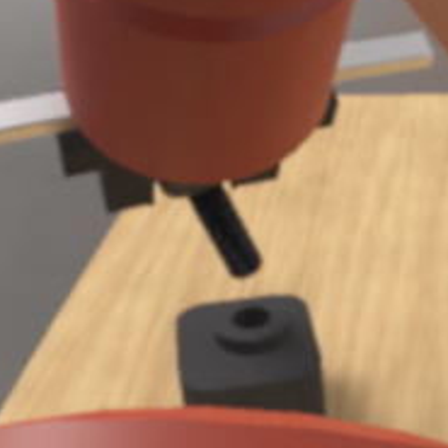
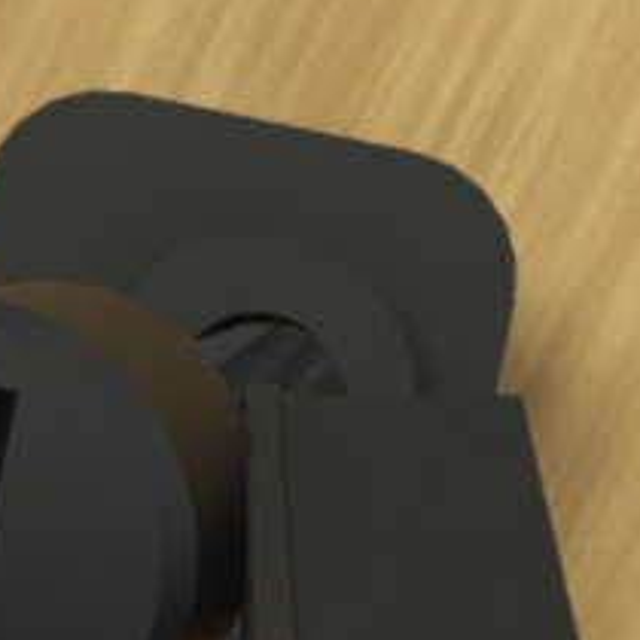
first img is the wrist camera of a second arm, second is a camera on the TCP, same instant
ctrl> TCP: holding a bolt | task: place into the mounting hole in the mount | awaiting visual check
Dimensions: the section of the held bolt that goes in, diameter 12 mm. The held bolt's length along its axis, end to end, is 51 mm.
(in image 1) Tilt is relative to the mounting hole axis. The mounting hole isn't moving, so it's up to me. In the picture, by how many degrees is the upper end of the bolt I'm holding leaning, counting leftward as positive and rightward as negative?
18°

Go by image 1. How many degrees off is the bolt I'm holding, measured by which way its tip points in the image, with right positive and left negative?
18°

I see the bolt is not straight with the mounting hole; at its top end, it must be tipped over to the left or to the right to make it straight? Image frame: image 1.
It must be tipped to the right.

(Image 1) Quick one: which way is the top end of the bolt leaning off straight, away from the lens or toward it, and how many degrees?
Toward the lens, 9°
